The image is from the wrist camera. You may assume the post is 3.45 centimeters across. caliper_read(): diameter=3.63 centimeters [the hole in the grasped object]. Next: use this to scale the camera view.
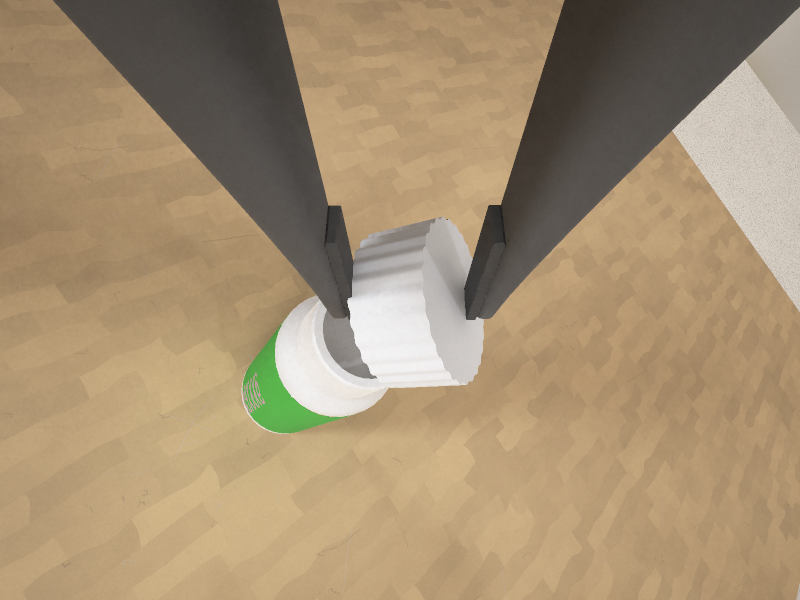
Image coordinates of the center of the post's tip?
(368, 332)
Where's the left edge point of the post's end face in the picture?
(314, 323)
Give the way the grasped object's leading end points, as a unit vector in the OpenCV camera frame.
[-0.88, 0.14, 0.46]
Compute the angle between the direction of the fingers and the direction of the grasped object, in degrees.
63
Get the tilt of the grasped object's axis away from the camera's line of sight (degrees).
62
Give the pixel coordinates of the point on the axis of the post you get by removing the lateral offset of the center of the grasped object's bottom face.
(397, 311)
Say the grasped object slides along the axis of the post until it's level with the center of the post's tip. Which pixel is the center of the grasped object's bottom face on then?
(363, 330)
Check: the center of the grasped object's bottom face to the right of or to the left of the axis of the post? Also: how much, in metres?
0.002 m left
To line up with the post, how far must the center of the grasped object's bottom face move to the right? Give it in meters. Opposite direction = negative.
0.002
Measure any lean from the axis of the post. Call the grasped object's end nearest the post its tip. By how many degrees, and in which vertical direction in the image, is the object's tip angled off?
3° up
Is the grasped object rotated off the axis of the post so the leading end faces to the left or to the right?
Left
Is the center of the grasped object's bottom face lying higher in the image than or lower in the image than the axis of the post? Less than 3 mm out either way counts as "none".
none
